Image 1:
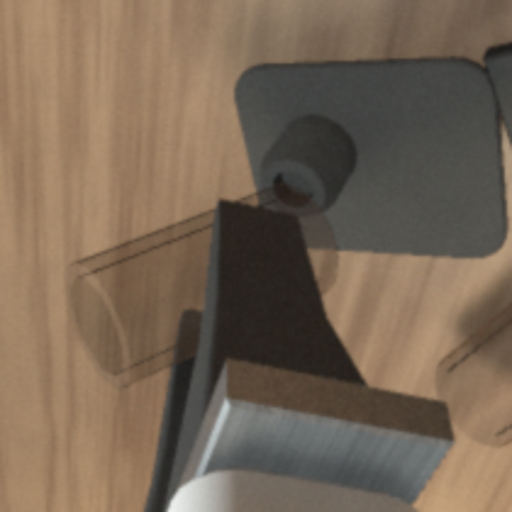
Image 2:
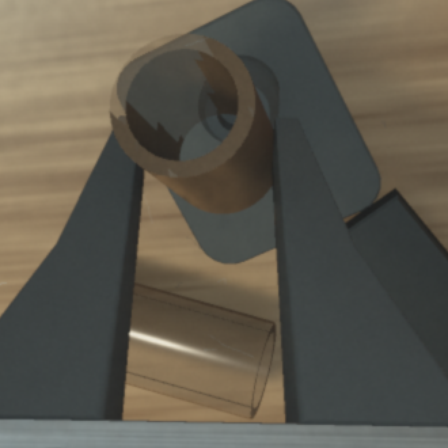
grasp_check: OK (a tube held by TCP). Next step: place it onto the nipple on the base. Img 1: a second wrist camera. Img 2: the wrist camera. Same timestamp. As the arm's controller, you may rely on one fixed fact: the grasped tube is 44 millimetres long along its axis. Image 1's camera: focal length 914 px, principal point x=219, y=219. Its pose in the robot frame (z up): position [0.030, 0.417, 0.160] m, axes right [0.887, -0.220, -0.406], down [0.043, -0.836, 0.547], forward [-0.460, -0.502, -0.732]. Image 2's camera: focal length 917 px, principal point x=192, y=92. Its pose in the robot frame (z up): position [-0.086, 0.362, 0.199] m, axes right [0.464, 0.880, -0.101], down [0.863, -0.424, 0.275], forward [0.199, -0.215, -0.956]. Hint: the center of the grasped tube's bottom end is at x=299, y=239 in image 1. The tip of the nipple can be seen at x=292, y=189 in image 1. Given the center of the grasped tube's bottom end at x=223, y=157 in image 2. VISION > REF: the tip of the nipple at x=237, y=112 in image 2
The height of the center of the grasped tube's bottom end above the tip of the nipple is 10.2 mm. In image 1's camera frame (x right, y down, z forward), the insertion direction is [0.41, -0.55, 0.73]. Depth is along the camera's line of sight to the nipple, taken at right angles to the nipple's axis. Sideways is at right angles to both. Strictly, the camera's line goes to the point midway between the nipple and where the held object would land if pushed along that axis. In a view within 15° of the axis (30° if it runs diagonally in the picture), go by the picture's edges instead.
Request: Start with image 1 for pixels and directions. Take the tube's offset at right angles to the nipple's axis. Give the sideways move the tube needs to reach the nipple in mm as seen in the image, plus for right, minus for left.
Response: -6.3 mm
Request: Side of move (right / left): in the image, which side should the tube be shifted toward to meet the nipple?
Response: Left
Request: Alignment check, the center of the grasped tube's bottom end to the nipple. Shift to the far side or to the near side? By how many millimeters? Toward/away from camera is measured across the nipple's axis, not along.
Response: 1.2 mm to the near side
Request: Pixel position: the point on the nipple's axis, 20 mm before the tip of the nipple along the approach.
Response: x=254, y=246
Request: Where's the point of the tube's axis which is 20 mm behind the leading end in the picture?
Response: x=213, y=275
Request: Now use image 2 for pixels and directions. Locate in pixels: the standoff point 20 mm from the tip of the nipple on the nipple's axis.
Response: x=231, y=144
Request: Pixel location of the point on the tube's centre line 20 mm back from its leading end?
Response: x=207, y=136
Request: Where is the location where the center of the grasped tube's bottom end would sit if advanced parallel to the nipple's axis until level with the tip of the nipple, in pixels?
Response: x=226, y=140
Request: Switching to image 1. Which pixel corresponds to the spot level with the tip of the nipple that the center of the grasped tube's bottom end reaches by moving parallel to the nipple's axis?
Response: x=317, y=210
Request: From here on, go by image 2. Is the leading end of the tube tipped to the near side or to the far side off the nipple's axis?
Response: far side
